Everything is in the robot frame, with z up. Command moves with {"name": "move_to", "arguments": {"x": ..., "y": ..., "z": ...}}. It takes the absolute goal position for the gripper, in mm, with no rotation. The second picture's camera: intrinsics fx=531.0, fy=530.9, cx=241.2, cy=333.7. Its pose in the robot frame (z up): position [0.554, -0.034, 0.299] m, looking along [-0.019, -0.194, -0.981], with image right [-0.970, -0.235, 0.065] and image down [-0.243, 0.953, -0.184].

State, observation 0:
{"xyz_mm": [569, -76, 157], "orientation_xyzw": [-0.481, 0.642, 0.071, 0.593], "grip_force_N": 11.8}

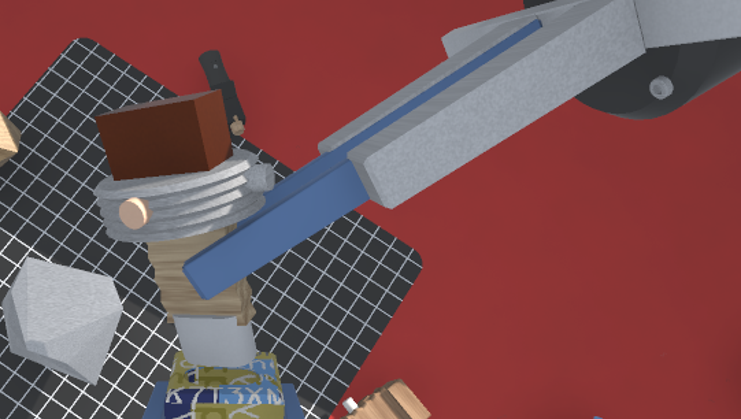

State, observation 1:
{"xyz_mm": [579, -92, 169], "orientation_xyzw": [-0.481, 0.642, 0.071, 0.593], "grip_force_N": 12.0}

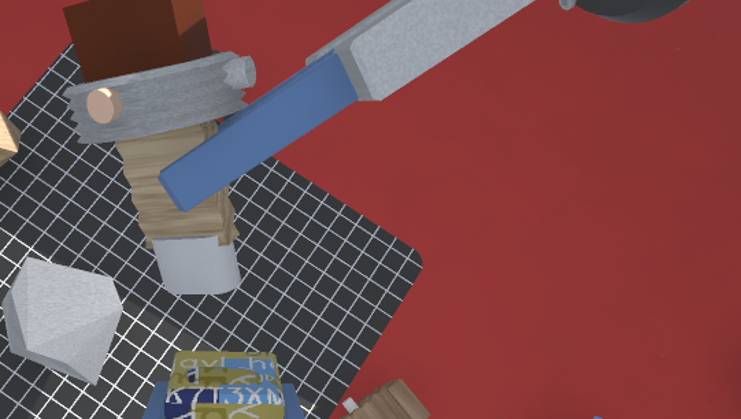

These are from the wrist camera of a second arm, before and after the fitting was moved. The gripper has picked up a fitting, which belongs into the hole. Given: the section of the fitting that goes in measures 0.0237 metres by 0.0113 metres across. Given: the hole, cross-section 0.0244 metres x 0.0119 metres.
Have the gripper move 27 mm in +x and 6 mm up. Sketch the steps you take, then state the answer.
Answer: Now at [579, -92, 169]
Move by [27, 0, 6]
x: 579 + 27 = 606
y: -92 + 0 = -92
z: 169 + 6 = 175
So: {"name": "move_to", "arguments": {"x": 606, "y": -92, "z": 175}}
